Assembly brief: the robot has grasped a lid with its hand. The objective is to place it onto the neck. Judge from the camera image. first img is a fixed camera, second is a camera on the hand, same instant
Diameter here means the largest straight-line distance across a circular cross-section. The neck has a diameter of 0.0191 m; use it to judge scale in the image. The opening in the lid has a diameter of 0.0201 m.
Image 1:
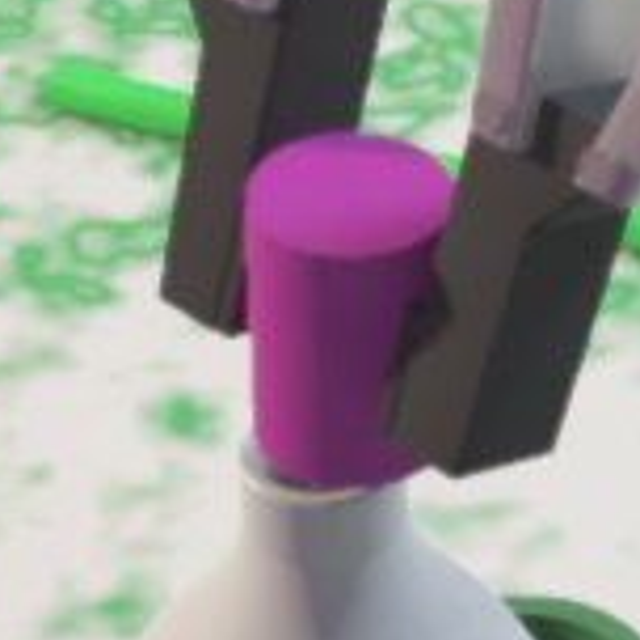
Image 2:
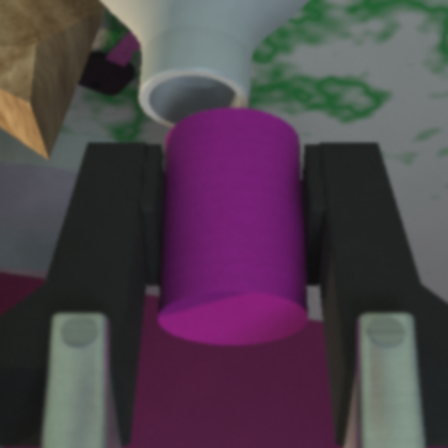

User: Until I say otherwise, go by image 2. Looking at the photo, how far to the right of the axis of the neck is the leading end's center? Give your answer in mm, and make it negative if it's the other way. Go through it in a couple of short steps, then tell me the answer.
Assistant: Leading end at (232, 144), neck at (194, 102)
Gap along the axis ≈ 7.6 mm
Pushed straight on, it lands at (233, 106)
Its miss has a component of 39.2 px right
Scale that way ≈ 5.8 px/mm
Offset = 39.2 / 5.8 = 6.8 mm
Answer: 6.8

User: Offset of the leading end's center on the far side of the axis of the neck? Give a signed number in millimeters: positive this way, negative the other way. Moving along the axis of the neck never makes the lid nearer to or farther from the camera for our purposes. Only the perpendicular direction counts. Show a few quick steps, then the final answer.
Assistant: Image 2: leading end at (232, 144), neck at (194, 102)
Image 1: leading end at (354, 425), neck at (321, 449)
Let g be the gap along the axis, d the offset away from image 2's camera, and s the offset to the right in image 2
s ≈ 6.8 mm
In image 2 it looks 6.6 mm out along the axis: 0.82 g + 0.57 d - 0.02 s = 6.6
In image 1 it looks 2.5 mm out along the axis: 0.79 g - 0.4 d - 0.47 s = 2.5
Solving: g = 7.6 mm, d = 0.8 mm
Answer: 0.8

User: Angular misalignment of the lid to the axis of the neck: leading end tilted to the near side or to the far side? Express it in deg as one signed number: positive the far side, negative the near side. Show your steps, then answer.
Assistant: Leading end at (232, 144)
30 mm back along its center line: (233, 312)
If it were straight, that would be at (228, 312)
The difference has a component of 0.0 px to the near side
At about 2.39 px/mm, that's 0.0 / 2.39 = 0.0 mm
Its back end leans asin(0.0 / 30) = 0° that way
Answer: 0

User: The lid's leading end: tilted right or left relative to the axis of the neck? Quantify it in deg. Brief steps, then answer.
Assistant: Leading end at (232, 144)
30 mm back along its center line: (233, 312)
If it were straight, that would be at (228, 312)
The difference has a component of 5.0 px right
At about 6.6 px/mm, that's 5.0 / 6.6 = 0.8 mm
Its back end leans asin(0.8 / 30) = 2° that way, so its leading end points left
Answer: 2° left

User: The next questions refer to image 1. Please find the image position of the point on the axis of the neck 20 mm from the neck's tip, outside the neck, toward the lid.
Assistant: (315, 304)

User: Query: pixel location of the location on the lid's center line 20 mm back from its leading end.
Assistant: (352, 278)

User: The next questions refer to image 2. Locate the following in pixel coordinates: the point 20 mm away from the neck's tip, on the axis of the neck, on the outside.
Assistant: (189, 205)

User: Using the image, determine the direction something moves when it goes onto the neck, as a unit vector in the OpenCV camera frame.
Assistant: [0.02, -0.87, 0.50]

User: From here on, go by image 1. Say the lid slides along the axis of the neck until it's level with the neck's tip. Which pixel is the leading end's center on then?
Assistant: (356, 479)
